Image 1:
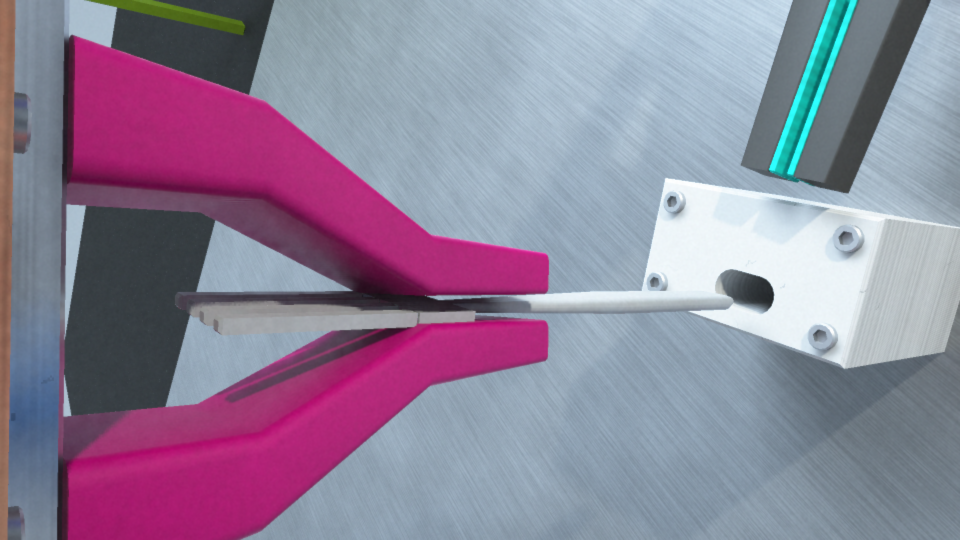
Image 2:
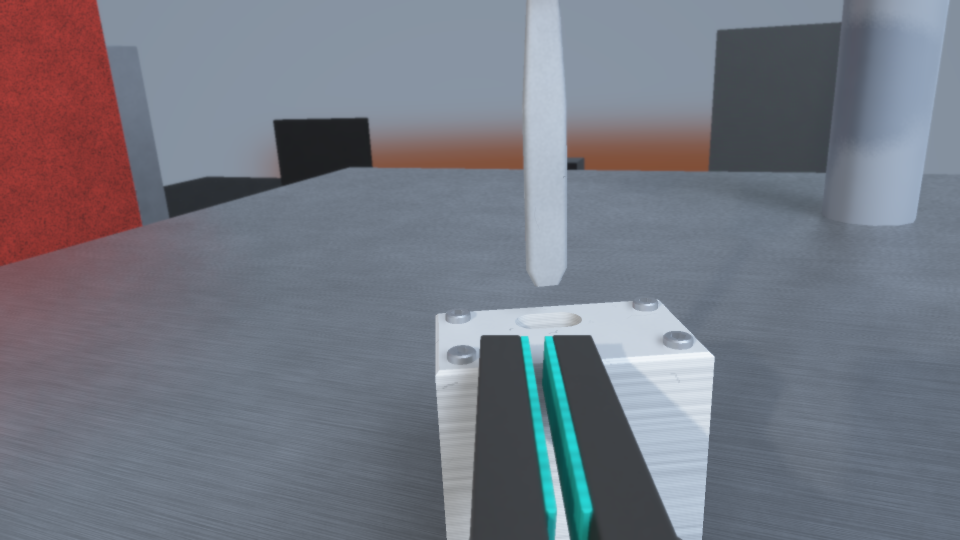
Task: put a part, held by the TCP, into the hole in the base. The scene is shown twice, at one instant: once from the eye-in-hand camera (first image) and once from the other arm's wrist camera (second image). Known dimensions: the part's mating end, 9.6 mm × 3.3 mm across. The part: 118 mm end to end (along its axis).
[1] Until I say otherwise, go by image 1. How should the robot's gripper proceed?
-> Twist the part 6° clockwise, as seen from its rear end. Then guide it straight in.
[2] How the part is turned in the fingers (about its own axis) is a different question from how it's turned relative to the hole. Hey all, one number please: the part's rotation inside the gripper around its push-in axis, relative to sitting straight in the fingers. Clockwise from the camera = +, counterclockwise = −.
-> 8°
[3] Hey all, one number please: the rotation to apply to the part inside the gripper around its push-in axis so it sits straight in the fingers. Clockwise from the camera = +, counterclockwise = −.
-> -8°
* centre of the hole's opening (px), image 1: (743, 291)
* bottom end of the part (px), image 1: (722, 299)
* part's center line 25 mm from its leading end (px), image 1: (655, 301)
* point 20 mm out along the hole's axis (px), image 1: (694, 292)
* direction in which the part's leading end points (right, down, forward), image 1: [0.78, 0.01, 0.63]
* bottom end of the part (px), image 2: (546, 284)
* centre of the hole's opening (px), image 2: (548, 320)
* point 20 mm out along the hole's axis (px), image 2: (547, 237)
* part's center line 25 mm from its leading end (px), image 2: (545, 177)
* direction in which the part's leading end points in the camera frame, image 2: [0.05, 0.96, 0.29]
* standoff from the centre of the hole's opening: 8.1 mm
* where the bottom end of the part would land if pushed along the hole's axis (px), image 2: (547, 317)
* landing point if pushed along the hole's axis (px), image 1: (741, 299)
